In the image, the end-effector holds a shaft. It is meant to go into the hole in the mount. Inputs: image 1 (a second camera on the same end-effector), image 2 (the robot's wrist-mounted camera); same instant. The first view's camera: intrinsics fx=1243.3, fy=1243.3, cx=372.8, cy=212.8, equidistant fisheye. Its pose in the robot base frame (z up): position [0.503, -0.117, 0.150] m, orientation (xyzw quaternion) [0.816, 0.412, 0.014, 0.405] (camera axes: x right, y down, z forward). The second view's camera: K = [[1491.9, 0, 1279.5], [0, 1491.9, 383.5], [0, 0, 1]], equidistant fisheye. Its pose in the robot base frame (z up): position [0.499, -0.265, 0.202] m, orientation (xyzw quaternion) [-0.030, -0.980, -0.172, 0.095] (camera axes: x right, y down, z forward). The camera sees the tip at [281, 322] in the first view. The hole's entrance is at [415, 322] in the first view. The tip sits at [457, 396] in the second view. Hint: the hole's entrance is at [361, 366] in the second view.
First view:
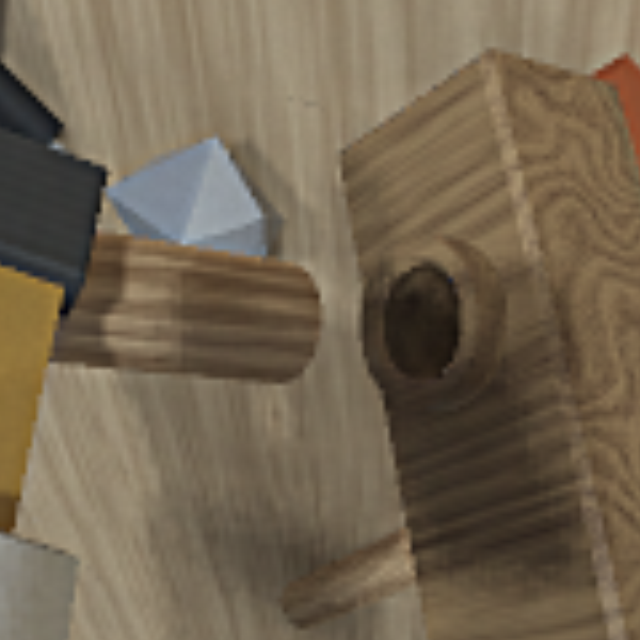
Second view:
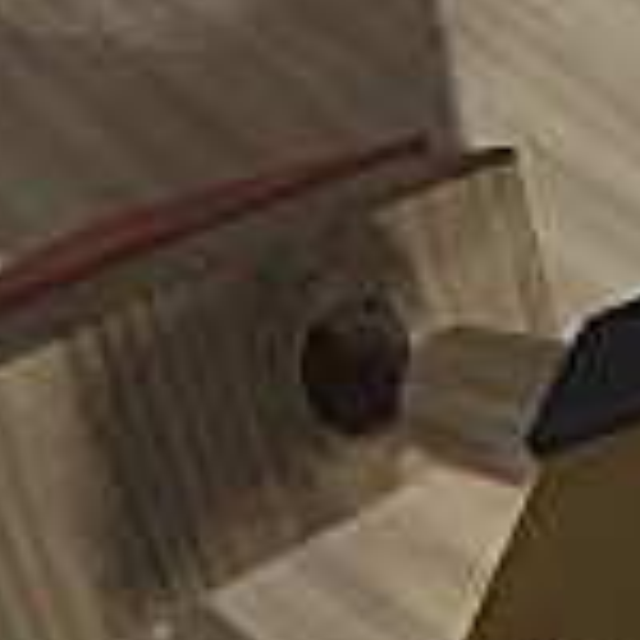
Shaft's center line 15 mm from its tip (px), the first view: [175, 309]
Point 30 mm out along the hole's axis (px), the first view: [218, 307]
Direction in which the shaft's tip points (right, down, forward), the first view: [0.72, 0.15, 0.68]
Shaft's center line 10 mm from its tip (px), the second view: [517, 409]
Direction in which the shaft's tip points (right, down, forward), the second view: [-0.91, -0.11, 0.39]
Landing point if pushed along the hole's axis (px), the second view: [352, 383]
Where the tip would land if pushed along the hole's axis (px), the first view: [424, 332]

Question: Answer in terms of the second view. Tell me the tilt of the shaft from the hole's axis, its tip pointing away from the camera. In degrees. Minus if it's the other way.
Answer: -3

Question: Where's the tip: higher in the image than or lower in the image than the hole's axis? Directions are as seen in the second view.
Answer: Lower

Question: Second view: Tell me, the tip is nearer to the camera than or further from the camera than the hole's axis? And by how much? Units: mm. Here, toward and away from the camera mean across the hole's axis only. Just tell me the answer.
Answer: 1.0 mm nearer

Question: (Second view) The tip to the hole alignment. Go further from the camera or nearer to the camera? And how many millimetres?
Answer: 1.0 mm further

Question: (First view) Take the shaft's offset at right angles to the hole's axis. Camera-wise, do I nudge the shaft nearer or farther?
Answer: farther

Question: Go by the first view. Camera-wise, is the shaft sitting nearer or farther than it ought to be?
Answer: nearer
